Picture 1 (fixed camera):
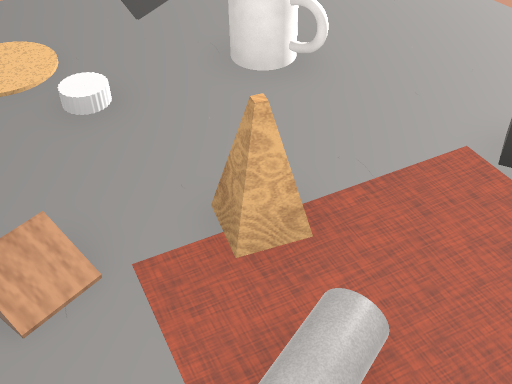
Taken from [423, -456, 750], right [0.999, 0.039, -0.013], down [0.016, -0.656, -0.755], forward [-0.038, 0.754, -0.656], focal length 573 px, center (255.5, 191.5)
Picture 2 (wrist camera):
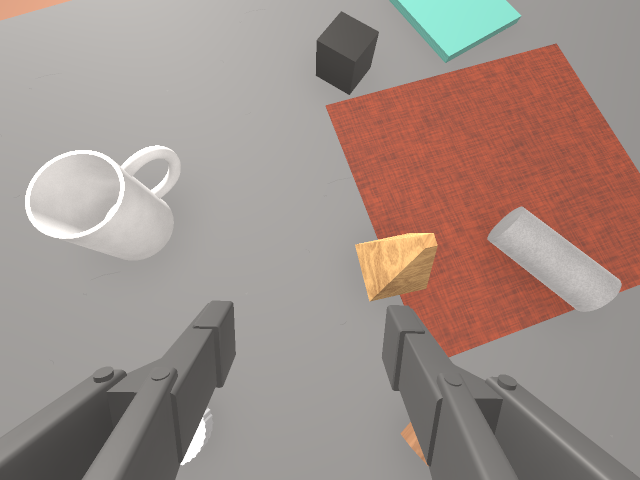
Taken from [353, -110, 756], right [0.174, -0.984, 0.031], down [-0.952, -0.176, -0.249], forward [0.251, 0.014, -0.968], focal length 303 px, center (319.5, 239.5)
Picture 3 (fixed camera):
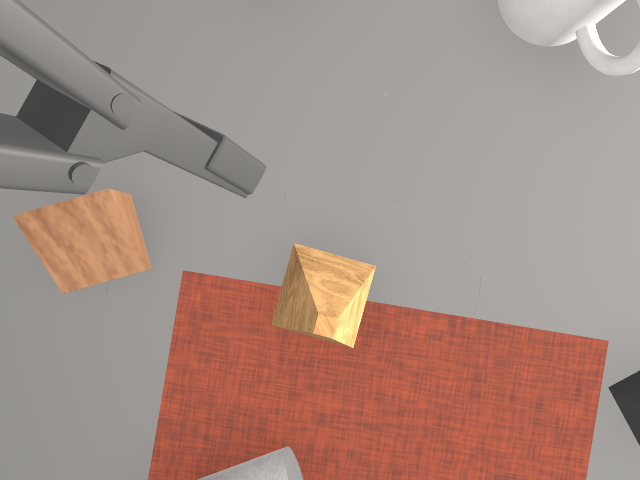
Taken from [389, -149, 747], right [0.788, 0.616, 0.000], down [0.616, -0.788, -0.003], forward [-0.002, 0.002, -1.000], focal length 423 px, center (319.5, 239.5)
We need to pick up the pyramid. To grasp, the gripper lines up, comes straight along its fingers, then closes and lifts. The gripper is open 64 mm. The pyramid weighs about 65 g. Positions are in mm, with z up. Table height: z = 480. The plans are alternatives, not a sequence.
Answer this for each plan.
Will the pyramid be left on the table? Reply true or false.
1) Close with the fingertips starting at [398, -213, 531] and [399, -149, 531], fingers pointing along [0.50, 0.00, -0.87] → false
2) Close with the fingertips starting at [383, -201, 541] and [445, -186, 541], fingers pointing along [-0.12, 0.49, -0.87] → true
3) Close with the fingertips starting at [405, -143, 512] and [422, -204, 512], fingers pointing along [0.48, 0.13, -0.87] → false
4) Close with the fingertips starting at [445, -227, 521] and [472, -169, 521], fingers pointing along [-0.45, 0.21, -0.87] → true
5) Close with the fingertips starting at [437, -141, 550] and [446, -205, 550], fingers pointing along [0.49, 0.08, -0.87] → true
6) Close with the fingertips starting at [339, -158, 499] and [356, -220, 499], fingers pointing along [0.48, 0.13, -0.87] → true
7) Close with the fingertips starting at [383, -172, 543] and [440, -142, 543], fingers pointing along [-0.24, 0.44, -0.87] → false
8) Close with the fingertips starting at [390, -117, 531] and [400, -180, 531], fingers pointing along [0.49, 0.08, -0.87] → true
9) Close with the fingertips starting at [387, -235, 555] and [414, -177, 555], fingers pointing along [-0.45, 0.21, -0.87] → true
